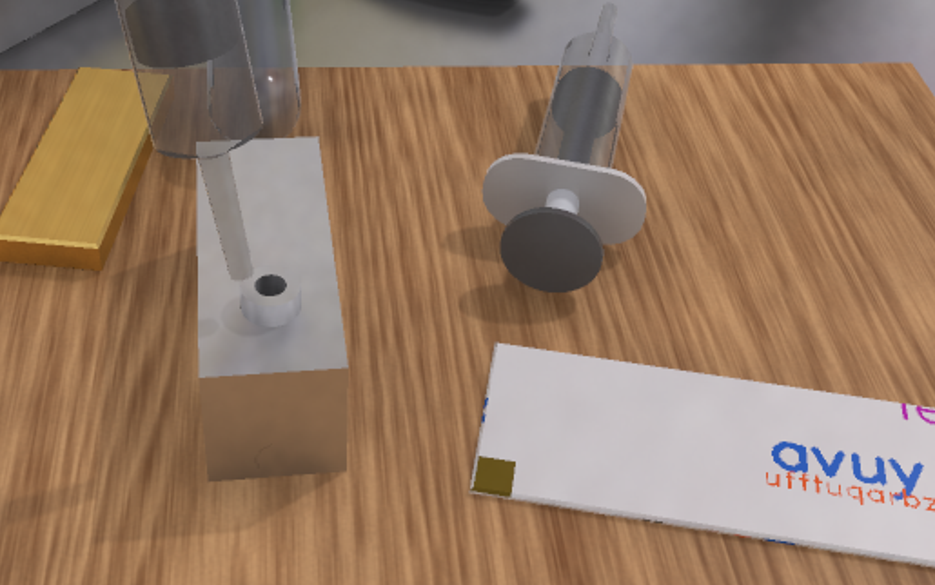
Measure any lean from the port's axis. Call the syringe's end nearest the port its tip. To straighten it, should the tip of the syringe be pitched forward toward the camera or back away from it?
The tip should be pitched back away from the camera.

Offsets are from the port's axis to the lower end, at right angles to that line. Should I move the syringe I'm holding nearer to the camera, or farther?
I should move it farther.

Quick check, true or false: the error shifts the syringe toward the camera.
True

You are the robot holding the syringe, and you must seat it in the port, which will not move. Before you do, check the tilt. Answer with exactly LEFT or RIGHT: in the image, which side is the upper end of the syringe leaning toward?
LEFT

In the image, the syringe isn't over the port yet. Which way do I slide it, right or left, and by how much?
Right, 4.1 mm
